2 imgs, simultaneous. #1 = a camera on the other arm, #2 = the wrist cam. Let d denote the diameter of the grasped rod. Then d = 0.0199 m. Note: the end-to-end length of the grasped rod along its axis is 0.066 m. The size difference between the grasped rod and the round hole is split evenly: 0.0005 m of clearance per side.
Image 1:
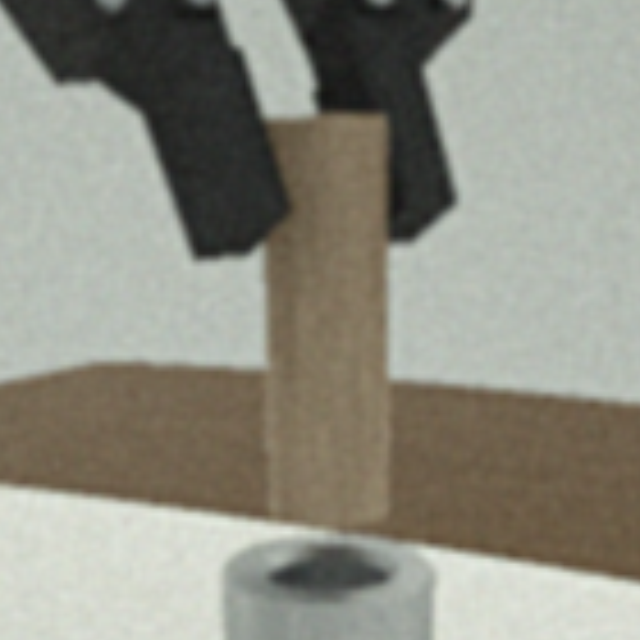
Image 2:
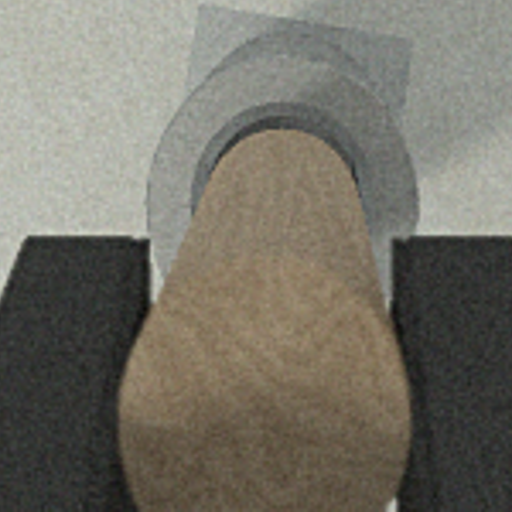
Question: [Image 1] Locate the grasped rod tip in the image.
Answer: (328, 510)
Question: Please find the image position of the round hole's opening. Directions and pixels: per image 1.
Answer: (328, 566)
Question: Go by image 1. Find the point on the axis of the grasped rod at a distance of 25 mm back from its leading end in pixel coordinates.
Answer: (327, 365)
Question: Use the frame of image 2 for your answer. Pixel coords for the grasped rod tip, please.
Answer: (281, 214)
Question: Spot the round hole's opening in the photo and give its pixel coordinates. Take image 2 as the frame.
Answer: (282, 200)
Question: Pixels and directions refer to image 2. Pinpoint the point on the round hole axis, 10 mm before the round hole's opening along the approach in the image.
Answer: (281, 216)
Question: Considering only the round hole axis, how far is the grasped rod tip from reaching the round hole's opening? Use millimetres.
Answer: 10.2 mm
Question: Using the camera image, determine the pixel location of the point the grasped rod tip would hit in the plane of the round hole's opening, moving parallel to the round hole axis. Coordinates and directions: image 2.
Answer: (282, 198)
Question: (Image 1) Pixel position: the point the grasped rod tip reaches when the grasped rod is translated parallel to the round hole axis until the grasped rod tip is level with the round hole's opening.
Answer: (329, 567)
